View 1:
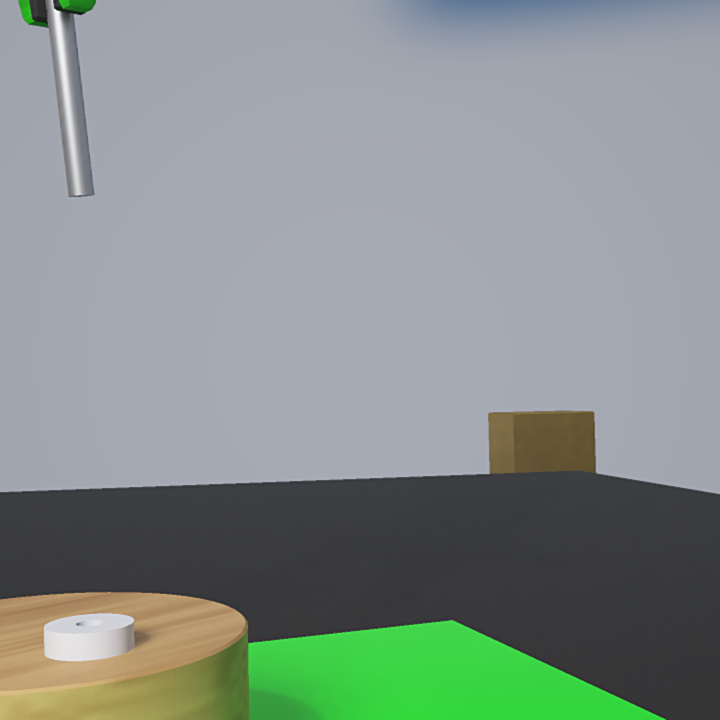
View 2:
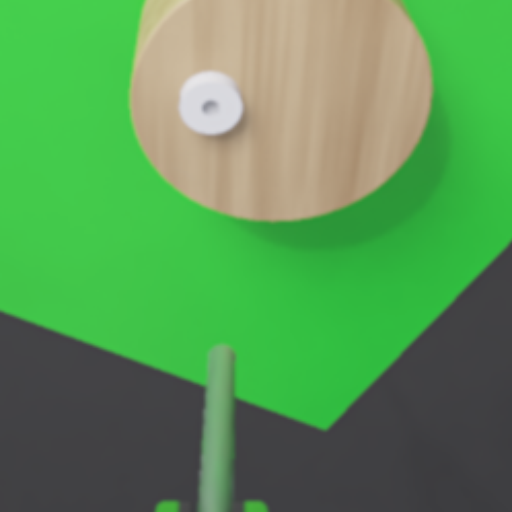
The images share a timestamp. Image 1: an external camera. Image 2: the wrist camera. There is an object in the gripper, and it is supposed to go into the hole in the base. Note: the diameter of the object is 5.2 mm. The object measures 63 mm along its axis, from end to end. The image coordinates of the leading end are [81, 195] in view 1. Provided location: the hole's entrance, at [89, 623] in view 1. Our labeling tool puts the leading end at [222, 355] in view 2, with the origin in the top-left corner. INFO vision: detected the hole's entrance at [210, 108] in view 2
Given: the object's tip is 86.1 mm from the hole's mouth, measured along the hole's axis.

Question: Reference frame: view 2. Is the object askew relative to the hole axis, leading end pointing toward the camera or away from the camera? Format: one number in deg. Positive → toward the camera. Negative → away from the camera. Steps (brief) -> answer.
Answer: If it were straight, the object would be seen about 50° from end-on
It's seen about 40° from end-on
Its rear end leans 50 - 40 = 10° toward the camera, so its leading end points away from the camera
Final answer: -10
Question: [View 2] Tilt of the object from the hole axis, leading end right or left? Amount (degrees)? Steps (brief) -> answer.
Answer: Leading end at [222, 355]
30 mm back along its center line: [216, 488]
If it were straight, that would be at [226, 509]
The difference has a component of 9.2 px left
At about 6.41 px/mm, that's 9.2 / 6.41 = 1.4 mm
Its rear end leans asin(1.4 / 30) = 3° that way, so its leading end points right
Final answer: right, 3°
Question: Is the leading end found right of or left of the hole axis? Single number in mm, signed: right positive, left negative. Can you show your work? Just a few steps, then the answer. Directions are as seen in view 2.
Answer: Leading end at [222, 355], hole at [210, 108]
Gap along the axis ≈ 86.1 mm
Pushed straight in, it lands at [216, 108]
Its miss has a component of 5.5 px right
Scale that way ≈ 3.56 px/mm
Offset = 5.5 / 3.56 = 1.5 mm
Final answer: 1.5
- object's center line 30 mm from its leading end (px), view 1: [63, 44]
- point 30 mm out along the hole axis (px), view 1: [88, 472]
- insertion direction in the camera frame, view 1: [0.02, 1.00, -0.04]
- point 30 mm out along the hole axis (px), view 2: [211, 173]
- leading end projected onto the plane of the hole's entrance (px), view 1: [85, 622]
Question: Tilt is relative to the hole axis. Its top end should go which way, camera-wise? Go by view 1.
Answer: Away from the camera.
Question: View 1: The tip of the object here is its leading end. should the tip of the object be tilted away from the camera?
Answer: no
